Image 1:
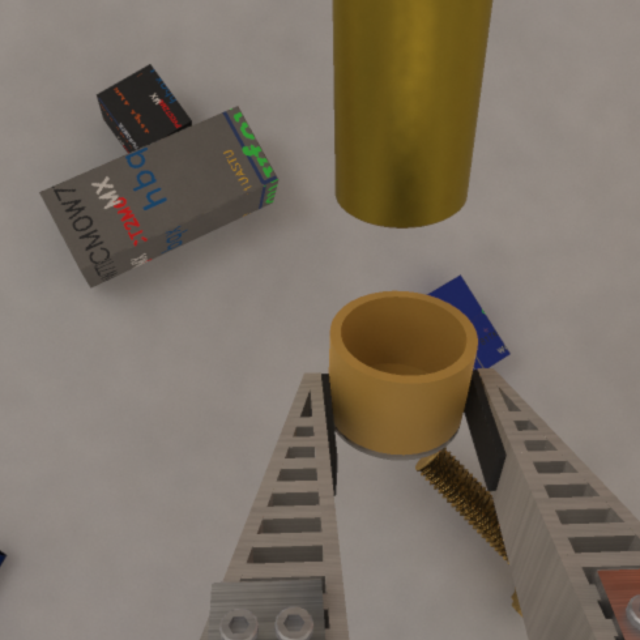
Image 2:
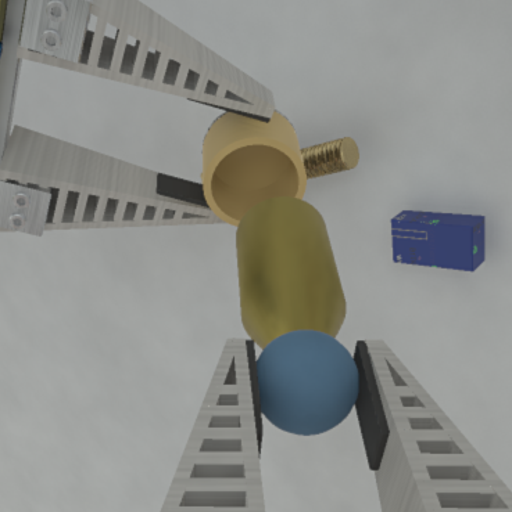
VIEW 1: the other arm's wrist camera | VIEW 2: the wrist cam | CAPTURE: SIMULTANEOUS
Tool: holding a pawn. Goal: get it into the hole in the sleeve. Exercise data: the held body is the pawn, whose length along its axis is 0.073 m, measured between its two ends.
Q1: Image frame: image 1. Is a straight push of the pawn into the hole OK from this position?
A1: Not yet. Swing the pawn's tail end 2° to the right and 2° away from the viewer, pivoting on its leading end. Shift the pawn 3.8 mm to the right and 3.7 mm toward the viewer. Then push it straight in.
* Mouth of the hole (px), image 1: (403, 333)
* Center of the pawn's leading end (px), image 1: (400, 194)
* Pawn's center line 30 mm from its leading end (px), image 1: (409, 31)
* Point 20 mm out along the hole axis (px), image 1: (413, 256)
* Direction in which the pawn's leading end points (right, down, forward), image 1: [0.05, 0.72, 0.69]
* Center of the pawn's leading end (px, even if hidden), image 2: (280, 236)
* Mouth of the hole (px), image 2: (254, 185)
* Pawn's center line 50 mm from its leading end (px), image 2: (299, 348)
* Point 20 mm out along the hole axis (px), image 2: (259, 219)
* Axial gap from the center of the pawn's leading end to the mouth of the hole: 31.4 mm
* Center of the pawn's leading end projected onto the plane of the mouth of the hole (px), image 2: (271, 180)
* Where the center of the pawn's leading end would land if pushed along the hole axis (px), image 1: (387, 321)
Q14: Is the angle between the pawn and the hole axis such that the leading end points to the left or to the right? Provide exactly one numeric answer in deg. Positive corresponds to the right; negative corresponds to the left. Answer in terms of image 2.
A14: 0
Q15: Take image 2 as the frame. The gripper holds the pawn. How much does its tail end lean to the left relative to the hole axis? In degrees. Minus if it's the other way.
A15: 0
